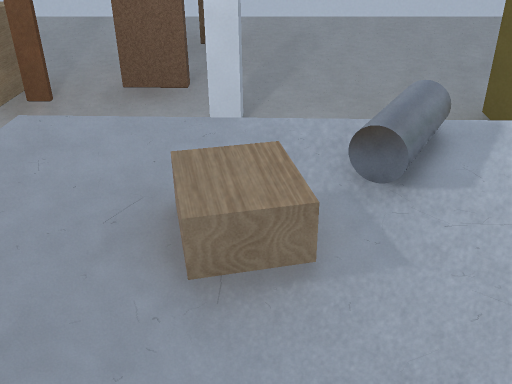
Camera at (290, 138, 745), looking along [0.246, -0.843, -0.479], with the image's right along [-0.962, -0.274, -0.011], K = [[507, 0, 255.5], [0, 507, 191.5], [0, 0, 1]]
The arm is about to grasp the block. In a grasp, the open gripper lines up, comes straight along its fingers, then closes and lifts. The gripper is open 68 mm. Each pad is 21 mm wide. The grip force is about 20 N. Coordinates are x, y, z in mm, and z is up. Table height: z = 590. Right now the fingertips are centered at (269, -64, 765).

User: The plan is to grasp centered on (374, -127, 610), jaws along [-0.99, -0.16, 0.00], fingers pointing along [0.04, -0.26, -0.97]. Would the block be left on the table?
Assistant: Yes.
